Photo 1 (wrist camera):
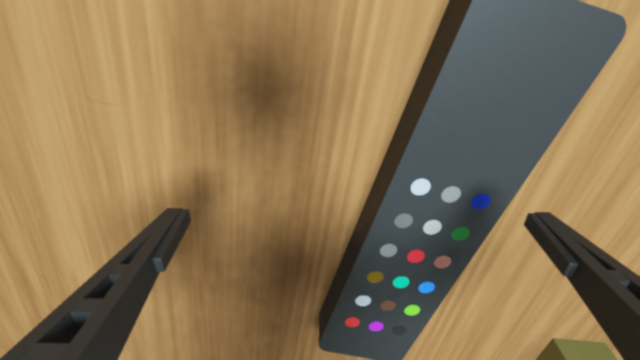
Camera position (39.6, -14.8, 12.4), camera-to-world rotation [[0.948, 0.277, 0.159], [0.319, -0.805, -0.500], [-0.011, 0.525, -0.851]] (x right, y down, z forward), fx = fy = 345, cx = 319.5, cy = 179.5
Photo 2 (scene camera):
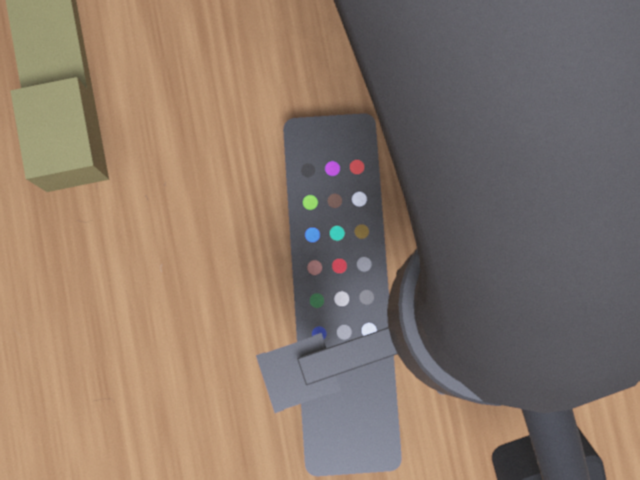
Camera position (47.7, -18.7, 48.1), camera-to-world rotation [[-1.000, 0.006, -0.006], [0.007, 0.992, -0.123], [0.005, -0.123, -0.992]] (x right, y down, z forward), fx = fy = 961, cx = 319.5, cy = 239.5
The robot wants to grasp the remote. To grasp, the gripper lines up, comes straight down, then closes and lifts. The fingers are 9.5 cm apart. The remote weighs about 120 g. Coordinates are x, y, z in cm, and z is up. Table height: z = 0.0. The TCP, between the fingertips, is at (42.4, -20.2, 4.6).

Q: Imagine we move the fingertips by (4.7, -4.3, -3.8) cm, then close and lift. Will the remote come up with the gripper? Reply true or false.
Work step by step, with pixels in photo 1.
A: Open fingertips: (307, 260) and (513, 263)
Their height above the table: 0.7 cm
Way in: clear.
The fingers overlap it by 1.1 cm from their tips.
Width at the pads: 4.7 cm
Once gripped, the pads press on it about 10° from head-on.
Weight: about 120 g
Center of mass: (422, 220), 2.7 cm horizontally from the middle of where it's gripped
The pads can hold that.
Answer: true

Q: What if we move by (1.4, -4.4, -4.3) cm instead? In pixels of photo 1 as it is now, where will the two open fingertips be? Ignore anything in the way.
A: (239, 237) and (444, 239)

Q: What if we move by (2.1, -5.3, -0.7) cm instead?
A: (233, 319) and (477, 322)

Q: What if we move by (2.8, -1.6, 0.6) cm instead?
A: (270, 289) and (582, 293)
